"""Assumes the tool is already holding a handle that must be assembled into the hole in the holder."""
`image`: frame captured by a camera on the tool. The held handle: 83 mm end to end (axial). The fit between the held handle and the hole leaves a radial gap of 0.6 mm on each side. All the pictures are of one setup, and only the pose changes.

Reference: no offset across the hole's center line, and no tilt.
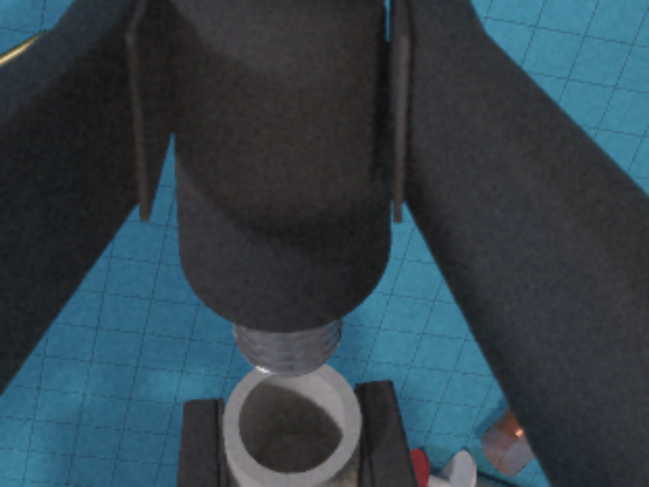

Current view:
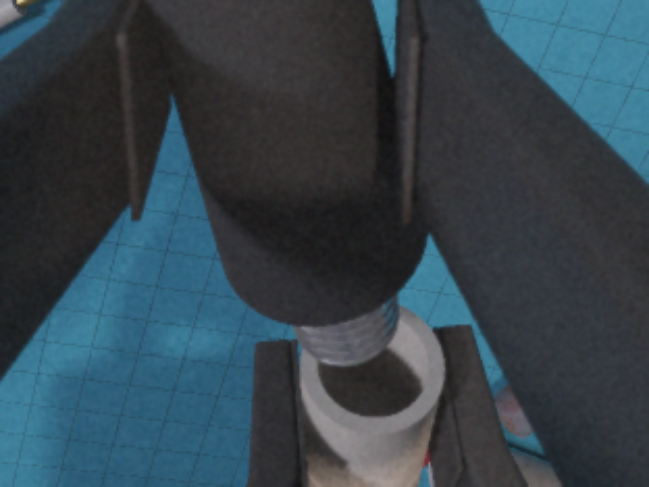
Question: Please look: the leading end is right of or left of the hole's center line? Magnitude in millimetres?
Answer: Left, 4.6 mm
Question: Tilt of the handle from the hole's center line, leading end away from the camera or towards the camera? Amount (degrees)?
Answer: Away, 2°
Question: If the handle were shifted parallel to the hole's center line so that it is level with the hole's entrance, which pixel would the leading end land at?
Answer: [342, 360]
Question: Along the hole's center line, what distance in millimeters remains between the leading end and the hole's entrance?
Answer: 12.2 mm

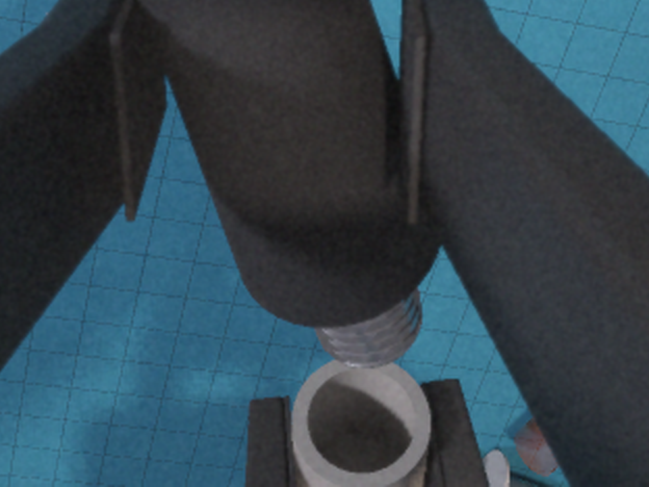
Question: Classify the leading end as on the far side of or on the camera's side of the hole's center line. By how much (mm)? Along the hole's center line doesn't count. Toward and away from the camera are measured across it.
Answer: Far side, 1.7 mm
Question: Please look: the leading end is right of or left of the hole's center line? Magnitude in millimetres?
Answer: Right, 0.6 mm
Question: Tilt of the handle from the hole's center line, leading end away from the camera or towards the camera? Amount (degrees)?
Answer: Away, 2°
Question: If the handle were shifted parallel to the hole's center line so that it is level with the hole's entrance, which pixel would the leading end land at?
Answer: [365, 408]
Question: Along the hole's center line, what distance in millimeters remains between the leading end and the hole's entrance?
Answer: 25.6 mm

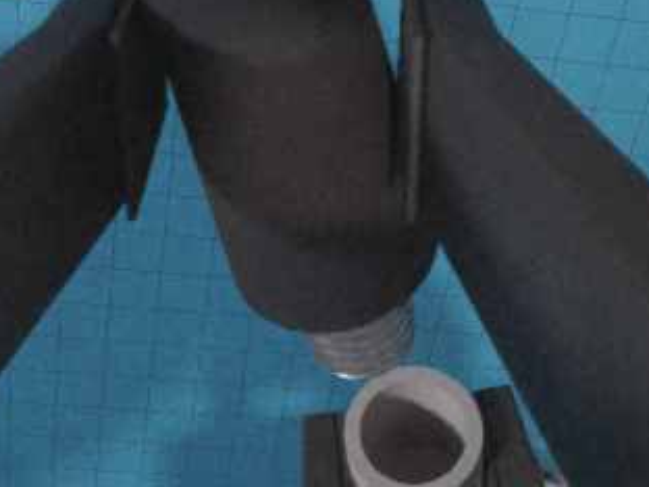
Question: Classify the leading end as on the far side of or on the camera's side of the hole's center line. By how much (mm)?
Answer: Far side, 0.8 mm
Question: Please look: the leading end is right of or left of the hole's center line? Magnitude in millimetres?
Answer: Left, 5.9 mm
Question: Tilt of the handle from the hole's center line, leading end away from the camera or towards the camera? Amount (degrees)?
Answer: Towards, 1°
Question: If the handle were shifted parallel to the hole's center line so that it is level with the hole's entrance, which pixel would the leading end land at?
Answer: [376, 428]
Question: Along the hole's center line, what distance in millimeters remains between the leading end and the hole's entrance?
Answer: 28.1 mm

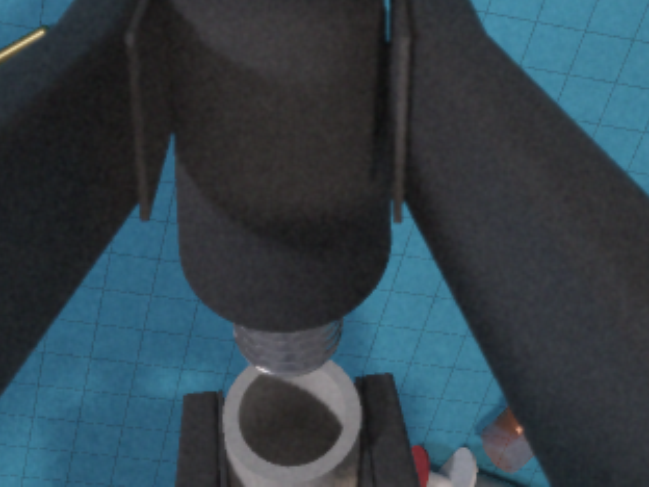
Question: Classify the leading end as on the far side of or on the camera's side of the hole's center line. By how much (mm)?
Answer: Camera's side, 0.5 mm
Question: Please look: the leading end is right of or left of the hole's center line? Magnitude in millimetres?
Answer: 0.0 mm
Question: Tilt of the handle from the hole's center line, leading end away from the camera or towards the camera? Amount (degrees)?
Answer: 0°
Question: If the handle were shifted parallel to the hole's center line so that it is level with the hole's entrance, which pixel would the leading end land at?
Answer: [292, 415]
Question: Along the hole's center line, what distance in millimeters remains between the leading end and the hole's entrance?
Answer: 25.2 mm

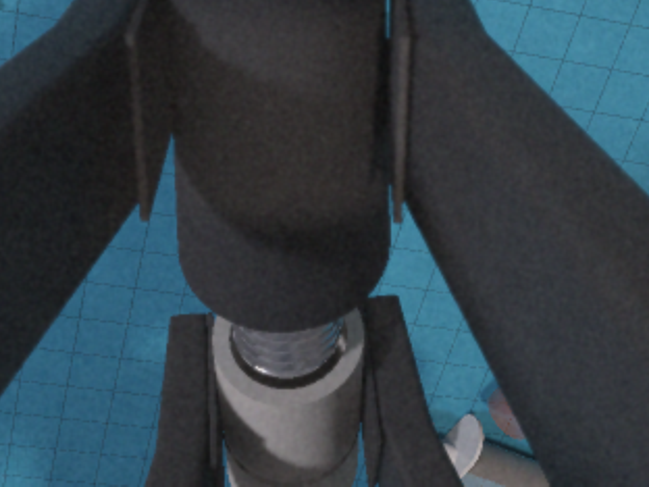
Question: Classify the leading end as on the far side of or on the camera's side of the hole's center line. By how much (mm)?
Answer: Camera's side, 0.4 mm
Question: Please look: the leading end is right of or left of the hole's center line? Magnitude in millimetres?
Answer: Left, 0.1 mm
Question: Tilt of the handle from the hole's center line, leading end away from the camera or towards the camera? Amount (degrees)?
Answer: 0°
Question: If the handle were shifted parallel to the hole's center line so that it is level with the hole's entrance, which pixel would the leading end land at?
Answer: [287, 336]
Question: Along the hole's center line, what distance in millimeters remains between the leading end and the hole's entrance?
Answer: 2.0 mm

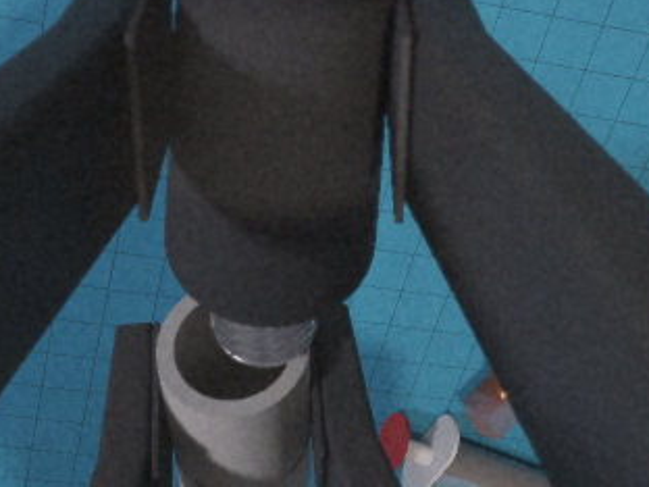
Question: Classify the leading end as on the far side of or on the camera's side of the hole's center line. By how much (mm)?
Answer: Far side, 2.1 mm
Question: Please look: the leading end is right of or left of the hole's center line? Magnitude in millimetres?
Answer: Right, 4.9 mm
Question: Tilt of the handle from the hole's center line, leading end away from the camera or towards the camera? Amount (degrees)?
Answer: Away, 2°
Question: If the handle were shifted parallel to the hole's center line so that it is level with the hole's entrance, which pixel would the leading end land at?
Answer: [265, 326]
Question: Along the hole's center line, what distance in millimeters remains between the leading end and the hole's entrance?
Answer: 2.1 mm

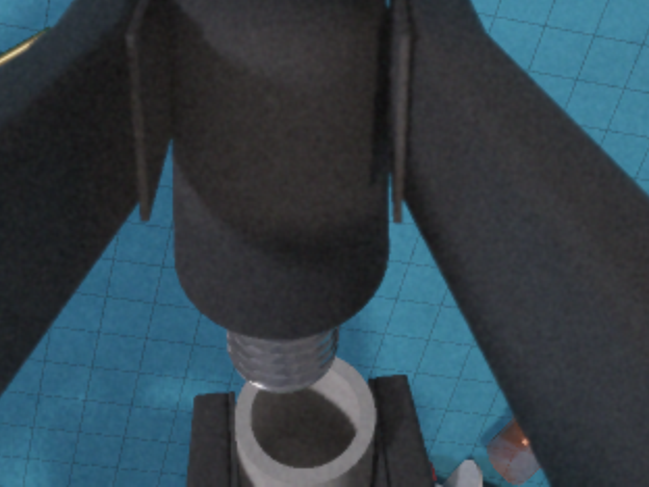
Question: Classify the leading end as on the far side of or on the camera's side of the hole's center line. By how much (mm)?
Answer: Camera's side, 1.5 mm
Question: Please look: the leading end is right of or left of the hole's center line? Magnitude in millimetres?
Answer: Left, 3.0 mm
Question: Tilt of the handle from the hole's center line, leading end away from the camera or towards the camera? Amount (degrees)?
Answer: Towards, 2°
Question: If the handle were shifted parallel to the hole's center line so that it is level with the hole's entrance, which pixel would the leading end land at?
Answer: [286, 424]
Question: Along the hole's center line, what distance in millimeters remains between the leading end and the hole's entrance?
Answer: 22.5 mm
